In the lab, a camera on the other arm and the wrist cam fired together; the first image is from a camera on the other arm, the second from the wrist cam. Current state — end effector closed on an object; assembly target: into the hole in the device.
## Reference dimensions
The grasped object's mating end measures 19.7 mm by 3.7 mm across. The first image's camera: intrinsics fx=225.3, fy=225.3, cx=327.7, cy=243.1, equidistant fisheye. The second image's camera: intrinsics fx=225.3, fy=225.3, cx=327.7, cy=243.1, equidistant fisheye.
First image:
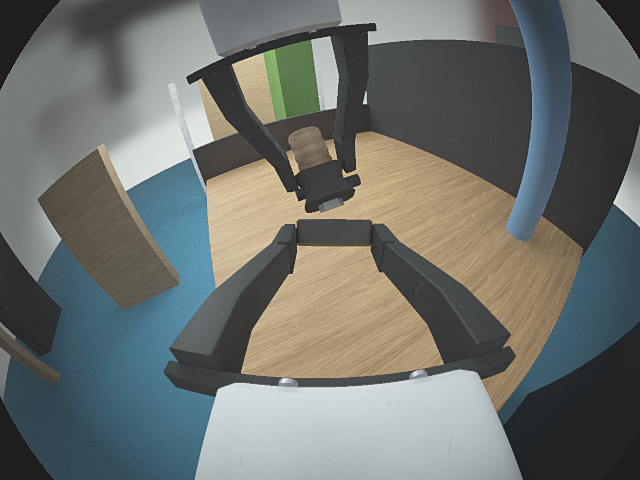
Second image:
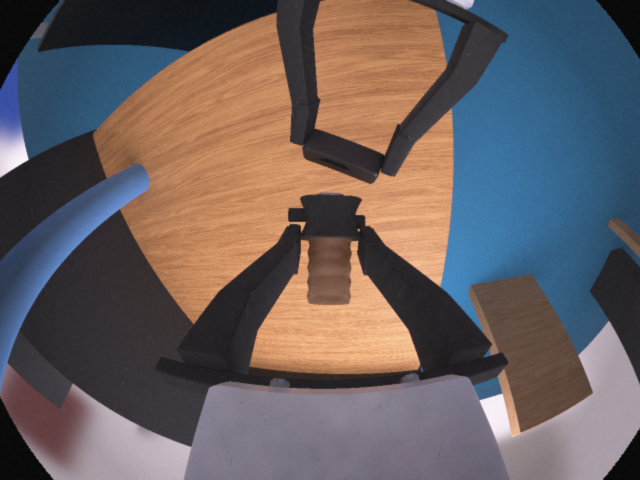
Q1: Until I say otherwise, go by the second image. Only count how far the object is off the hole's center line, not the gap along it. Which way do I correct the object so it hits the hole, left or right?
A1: left

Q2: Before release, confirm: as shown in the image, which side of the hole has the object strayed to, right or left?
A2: Right

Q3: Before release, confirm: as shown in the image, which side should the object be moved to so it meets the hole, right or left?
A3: Left

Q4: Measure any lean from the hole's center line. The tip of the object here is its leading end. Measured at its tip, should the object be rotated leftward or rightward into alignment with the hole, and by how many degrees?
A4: Rightward, 20°

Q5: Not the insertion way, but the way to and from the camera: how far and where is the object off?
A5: 17 mm too far from the camera

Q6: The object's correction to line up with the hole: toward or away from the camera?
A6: Toward

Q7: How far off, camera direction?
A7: 17 mm too far from the camera.
